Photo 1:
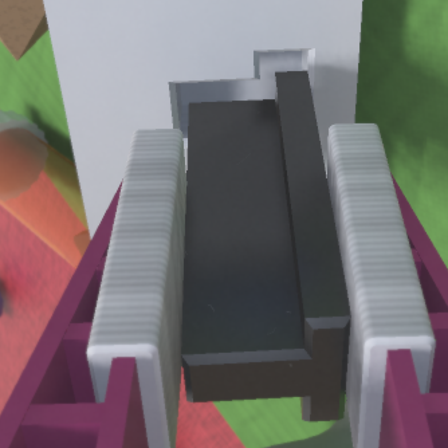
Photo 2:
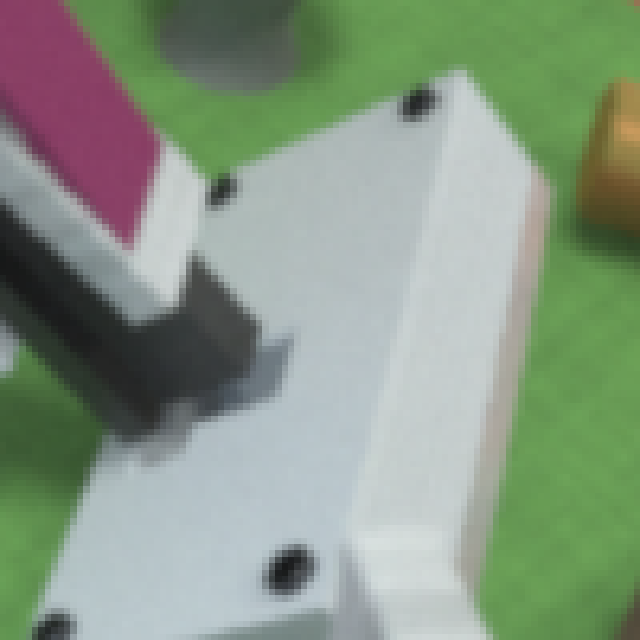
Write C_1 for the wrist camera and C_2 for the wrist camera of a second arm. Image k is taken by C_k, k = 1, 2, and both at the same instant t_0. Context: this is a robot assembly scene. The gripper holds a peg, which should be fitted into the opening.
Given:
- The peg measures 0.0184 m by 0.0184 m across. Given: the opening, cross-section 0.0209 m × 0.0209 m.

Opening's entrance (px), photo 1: (242, 112)
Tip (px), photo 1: (248, 118)
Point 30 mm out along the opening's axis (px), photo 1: (250, 243)
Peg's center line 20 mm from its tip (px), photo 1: (254, 202)
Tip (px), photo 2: (202, 376)
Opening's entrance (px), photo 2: (217, 384)
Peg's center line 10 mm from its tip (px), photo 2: (152, 323)
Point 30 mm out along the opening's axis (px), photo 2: (61, 221)
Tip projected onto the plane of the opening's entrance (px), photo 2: (212, 386)
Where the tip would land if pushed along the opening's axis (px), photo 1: (248, 111)

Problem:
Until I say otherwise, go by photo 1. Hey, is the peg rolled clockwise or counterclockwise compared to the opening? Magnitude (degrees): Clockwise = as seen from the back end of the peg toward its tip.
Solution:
0°
